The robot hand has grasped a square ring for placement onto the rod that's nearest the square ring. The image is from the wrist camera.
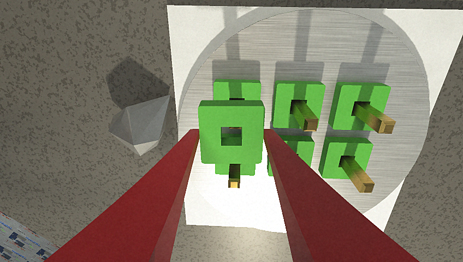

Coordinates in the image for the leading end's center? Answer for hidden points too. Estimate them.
(231, 128)
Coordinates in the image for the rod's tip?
(235, 124)
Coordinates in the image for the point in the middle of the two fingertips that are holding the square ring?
(231, 132)
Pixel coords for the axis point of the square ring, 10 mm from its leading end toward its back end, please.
(231, 134)
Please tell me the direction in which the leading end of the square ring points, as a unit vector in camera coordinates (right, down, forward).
[0.00, -0.42, 0.91]
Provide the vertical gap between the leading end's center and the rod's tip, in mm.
7.7 mm
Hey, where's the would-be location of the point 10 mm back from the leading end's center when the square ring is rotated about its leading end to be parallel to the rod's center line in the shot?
(230, 134)
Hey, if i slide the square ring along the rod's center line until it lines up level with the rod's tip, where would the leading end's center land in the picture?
(231, 124)
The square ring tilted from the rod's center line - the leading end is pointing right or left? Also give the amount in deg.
Left, 2°
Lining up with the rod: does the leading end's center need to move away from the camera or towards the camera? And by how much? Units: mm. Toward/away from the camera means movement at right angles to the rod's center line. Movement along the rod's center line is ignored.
Towards, 0.2 mm
